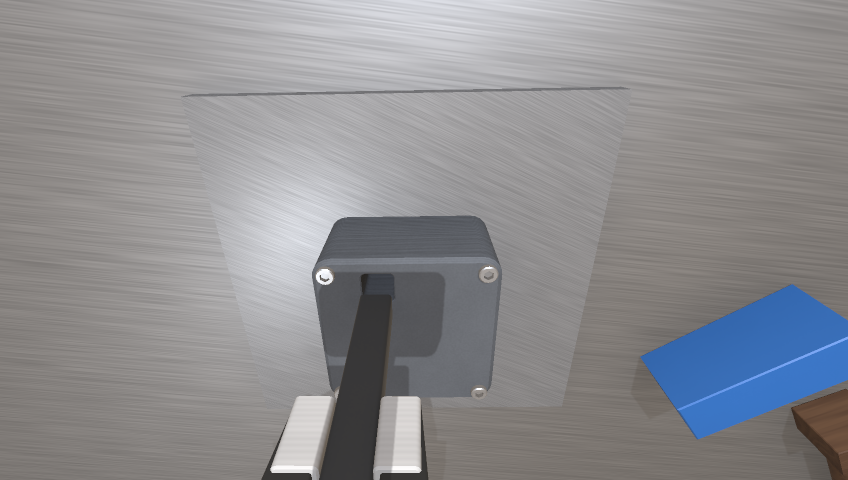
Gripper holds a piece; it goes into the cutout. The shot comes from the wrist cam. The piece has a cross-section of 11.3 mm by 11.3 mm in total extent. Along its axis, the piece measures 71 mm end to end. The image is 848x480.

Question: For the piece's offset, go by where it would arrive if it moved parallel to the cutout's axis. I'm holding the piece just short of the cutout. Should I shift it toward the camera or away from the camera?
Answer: I should shift it toward the camera.

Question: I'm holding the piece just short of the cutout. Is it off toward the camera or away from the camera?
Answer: It's off away from the camera.
